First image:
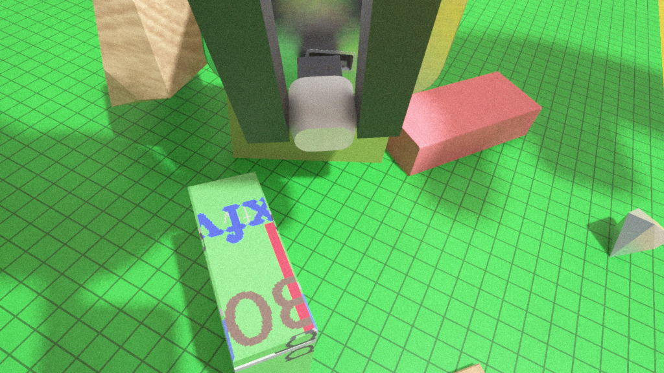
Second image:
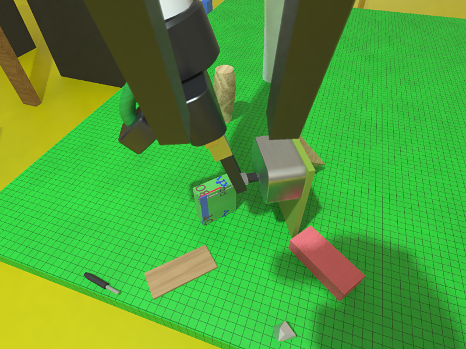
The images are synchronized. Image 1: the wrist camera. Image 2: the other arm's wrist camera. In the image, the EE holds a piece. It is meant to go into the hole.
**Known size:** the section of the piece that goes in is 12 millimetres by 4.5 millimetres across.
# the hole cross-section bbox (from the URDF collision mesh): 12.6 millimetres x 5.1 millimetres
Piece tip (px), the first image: (318, 62)
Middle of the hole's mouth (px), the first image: (330, 61)
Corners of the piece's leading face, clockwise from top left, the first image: (296, 56), (340, 54), (340, 68), (298, 70)
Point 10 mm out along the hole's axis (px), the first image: (332, 82)
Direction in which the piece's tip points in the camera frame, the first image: [-0.06, -0.78, 0.62]
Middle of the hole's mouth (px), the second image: (258, 178)
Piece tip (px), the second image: (257, 176)
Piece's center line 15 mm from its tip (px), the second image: (244, 178)
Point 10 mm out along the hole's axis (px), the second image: (250, 179)
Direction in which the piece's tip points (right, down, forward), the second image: [0.98, -0.17, 0.12]
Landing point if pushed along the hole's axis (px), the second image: (258, 176)
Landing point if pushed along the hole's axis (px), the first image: (318, 60)

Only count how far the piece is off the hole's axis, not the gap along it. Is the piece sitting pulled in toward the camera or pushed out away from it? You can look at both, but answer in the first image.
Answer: Pulled in toward the camera, 1 mm.

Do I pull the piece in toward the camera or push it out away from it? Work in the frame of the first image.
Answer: Push it out away from the camera, 1 mm.

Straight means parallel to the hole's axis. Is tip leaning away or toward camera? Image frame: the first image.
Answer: toward

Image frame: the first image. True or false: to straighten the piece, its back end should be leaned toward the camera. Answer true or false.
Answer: true

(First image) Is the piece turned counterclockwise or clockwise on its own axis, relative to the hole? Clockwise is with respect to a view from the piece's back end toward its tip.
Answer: Counterclockwise

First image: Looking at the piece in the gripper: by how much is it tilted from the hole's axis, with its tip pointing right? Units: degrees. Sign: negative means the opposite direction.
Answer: -1
